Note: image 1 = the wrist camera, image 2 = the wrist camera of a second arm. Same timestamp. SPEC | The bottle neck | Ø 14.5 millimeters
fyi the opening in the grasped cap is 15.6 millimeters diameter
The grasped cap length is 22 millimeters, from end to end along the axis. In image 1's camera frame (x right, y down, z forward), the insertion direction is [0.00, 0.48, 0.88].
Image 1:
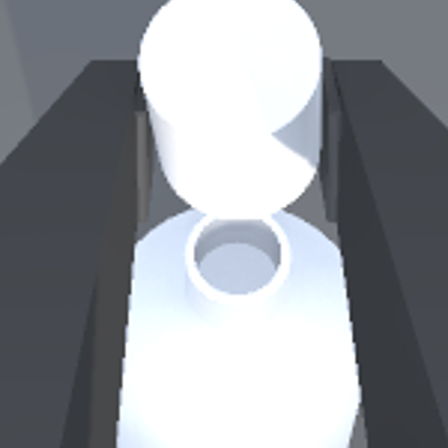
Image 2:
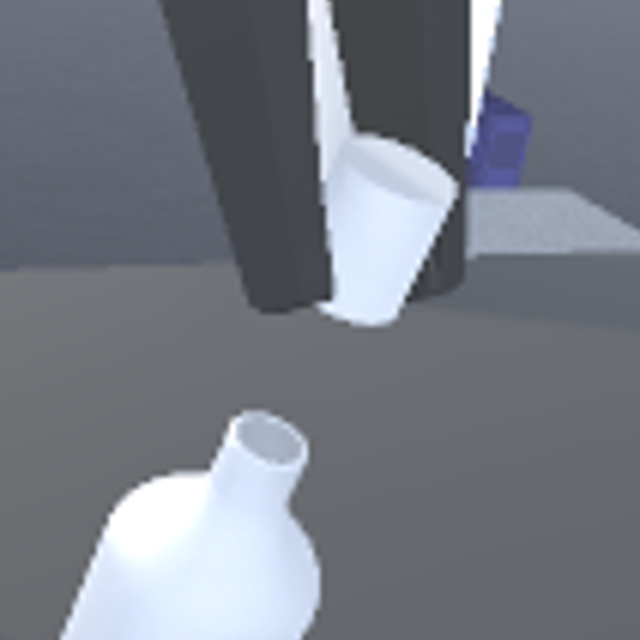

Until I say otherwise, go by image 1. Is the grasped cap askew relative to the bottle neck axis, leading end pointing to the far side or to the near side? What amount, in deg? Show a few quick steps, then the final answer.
If it were straight, the grasped cap would be seen about 27° from end-on
It's seen about 24° from end-on
Its tail end leans 27 - 24 = 3° to the near side, so its leading end points to the far side
Answer: 3 degrees to the far side
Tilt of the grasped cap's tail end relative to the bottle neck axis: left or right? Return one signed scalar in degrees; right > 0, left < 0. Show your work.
Leading end at (240, 143)
20 mm back along its center line: (230, 67)
If it were straight, that would be at (242, 59)
The difference has a component of 11.1 px left
At about 9.41 px/mm, that's 11.1 / 9.41 = 1.2 mm
Its tail end leans asin(1.2 / 20) = 3° that way, so its leading end points right
Answer: -3
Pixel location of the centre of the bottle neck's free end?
(237, 253)
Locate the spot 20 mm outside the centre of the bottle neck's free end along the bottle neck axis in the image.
(239, 190)
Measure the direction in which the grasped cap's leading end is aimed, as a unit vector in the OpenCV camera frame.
[0.06, 0.44, 0.90]
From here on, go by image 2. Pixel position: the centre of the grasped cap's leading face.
(341, 290)
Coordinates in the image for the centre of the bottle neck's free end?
(270, 440)
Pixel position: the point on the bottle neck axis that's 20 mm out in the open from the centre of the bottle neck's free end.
(312, 349)
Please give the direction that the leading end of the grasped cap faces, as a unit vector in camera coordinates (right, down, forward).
[-0.32, 0.72, 0.62]
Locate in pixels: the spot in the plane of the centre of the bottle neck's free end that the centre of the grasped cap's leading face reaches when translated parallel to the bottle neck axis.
(271, 441)
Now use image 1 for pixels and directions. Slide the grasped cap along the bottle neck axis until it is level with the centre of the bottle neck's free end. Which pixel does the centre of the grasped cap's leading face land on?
(237, 251)
